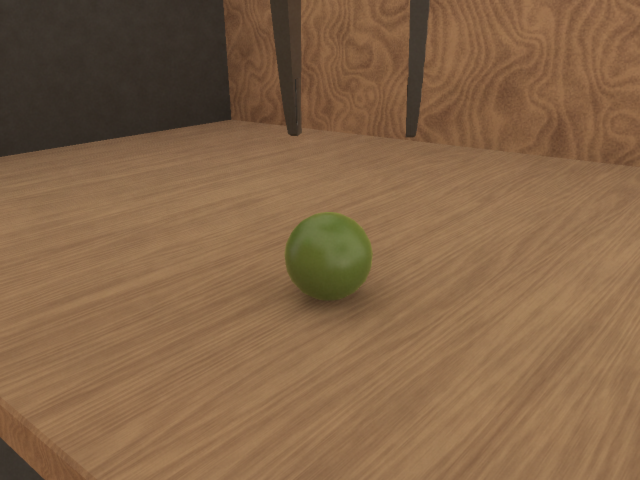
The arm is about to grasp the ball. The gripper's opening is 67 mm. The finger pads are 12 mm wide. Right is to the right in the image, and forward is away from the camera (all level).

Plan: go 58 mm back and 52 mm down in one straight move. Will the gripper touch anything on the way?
No.
